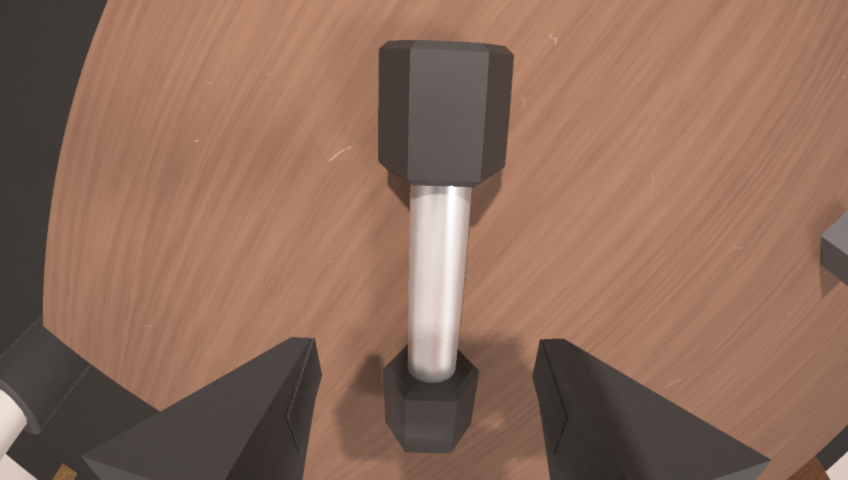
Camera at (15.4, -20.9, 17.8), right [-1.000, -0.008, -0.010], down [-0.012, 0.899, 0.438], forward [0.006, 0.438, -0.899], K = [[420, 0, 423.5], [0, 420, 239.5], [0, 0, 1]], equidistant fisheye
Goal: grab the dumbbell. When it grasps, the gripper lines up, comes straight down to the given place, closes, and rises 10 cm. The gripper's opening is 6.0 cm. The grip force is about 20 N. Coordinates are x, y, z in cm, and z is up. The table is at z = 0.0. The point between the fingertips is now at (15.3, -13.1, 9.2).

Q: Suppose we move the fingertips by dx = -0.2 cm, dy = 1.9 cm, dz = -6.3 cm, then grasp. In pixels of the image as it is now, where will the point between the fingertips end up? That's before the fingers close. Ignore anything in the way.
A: (431, 291)

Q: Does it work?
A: No

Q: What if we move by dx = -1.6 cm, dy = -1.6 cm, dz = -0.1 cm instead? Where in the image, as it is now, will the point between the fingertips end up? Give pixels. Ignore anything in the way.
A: (492, 311)

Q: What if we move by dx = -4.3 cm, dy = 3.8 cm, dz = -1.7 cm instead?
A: (542, 403)

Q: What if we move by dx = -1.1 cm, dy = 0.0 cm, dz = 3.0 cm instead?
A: (476, 449)

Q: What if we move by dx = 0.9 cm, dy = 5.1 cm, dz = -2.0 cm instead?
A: (402, 420)
